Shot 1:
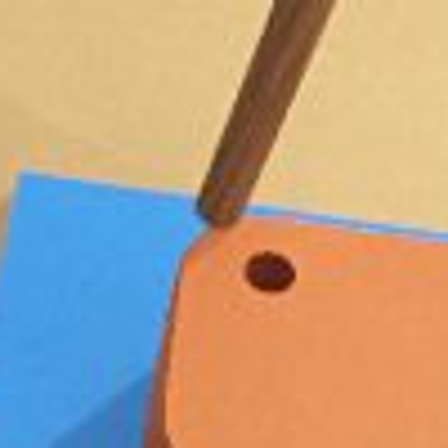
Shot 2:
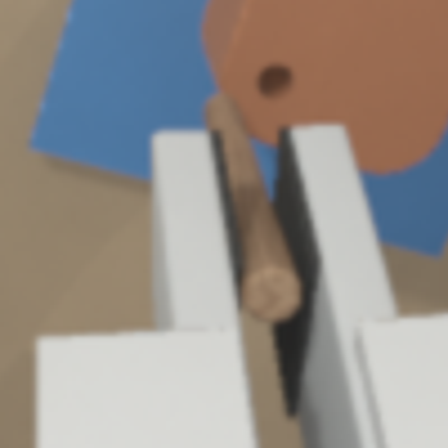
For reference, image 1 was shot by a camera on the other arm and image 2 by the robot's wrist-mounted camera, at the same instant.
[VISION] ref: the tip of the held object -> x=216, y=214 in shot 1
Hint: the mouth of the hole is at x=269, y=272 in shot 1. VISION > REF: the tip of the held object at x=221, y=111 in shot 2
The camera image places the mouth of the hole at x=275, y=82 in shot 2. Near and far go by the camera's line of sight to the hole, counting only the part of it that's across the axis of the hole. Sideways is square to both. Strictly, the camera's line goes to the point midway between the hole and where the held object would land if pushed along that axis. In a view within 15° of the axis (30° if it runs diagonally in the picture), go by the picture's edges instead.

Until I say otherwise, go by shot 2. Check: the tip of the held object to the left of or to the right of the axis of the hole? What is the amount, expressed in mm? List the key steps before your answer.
Tip at x=221, y=111, hole at x=275, y=82
Gap along the axis ≈ 0.5 mm
Pushed straight in, it lands at x=220, y=109
Its miss has a component of 61.4 px to the left
Scale that way ≈ 6.98 px/mm
Offset = 61.4 / 6.98 = 8.8 mm
So: 8.8 mm left
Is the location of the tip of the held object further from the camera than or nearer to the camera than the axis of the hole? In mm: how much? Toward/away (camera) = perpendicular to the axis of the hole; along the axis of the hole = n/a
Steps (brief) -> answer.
Shot 2: tip at x=221, y=111, hole at x=275, y=82
Shot 1: tip at x=216, y=214, hole at x=269, y=272
Let g be the gap along the axis, d the offset away from shot 2's camera, and s the offset to the right in shot 2
s ≈ -8.8 mm
In shot 2 it looks 0.3 mm out along the axis: 0.38 g + 0.92 d + 0.06 s = 0.3
In shot 1 it looks 4.3 mm out along the axis: 0.59 g - 0.62 d - 0.52 s = 4.3
Solving: g = 0.3 mm, d = 0.8 mm
So: 0.8 mm further
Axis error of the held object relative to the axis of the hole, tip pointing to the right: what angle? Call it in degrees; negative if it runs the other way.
0
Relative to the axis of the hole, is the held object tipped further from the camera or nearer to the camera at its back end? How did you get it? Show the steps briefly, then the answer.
If it were straight, the held object would be seen about 23° from end-on
It's seen about 14° from end-on
Its back end leans 23 - 14 = 9° nearer to the camera, so its tip points further from the camera
So: nearer
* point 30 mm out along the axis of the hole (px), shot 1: x=333, y=76
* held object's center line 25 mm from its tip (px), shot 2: x=234, y=159
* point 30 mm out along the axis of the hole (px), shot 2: x=316, y=169
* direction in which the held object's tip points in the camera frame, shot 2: [0.06, -0.33, 0.94]
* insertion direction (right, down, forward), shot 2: [0.00, -0.46, 0.89]
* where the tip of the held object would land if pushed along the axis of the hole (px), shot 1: x=215, y=217
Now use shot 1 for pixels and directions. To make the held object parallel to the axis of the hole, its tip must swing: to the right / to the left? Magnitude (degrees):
6 degrees right
